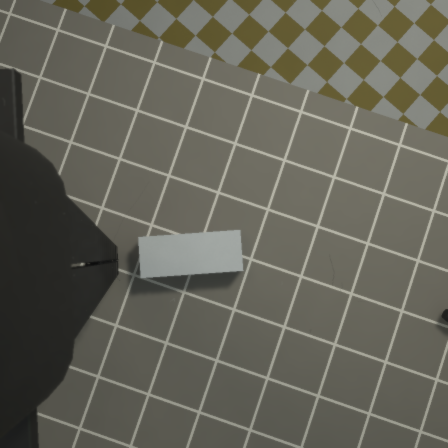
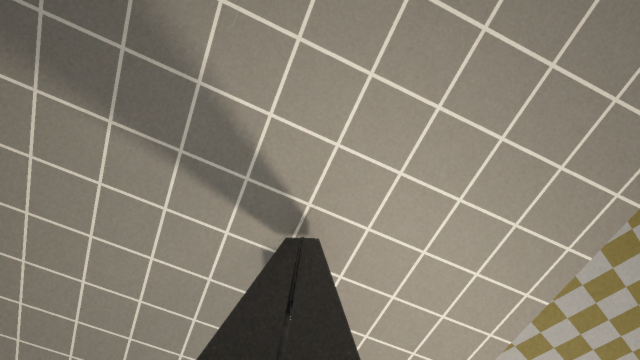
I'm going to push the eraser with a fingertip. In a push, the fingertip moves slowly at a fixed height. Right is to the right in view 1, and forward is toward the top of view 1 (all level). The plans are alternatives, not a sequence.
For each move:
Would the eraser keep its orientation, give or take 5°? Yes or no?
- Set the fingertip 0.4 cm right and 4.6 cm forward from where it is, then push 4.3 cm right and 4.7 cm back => No
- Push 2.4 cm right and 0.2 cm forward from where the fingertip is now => Yes
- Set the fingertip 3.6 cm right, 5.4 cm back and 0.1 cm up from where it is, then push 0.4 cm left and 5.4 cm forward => No
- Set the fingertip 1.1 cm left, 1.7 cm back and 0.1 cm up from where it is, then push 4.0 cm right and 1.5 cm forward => Yes
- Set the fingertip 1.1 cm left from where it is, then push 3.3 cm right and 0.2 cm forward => Yes
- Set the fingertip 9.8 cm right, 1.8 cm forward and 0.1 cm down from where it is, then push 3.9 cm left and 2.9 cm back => No
